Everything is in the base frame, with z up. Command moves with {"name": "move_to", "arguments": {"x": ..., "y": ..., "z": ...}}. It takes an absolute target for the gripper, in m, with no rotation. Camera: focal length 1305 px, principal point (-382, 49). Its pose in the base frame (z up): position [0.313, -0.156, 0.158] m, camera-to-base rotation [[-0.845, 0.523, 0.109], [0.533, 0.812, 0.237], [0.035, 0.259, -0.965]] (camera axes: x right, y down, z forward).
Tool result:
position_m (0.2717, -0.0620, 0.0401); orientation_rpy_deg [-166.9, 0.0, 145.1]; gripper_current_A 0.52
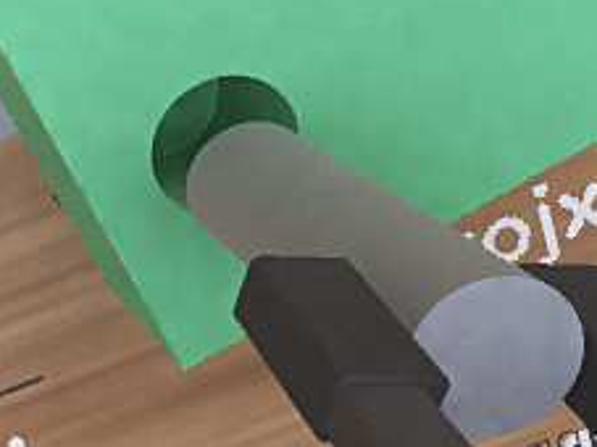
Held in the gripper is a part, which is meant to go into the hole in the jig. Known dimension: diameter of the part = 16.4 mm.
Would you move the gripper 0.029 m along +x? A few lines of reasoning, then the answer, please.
Now at (0.2717, -0.0620, 0.0401)
Move by (0.0290, 0.0000, 0.0000)
x: 0.2717 + 0.0290 = 0.3007
y: -0.0620 + 0.0000 = -0.0620
z: 0.0401 + 0.0000 = 0.0401
Final answer: {"name": "move_to", "arguments": {"x": 0.3007, "y": -0.0620, "z": 0.0401}}

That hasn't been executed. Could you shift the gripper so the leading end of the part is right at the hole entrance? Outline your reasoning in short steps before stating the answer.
Now at (0.2717, -0.0620, 0.0401)
Move by (-0.0014, -0.0017, -0.0079)
x: 0.2717 - 0.0014 = 0.2703
y: -0.0620 - 0.0017 = -0.0637
z: 0.0401 - 0.0079 = 0.0322
Final answer: {"name": "move_to", "arguments": {"x": 0.2703, "y": -0.0637, "z": 0.0322}}
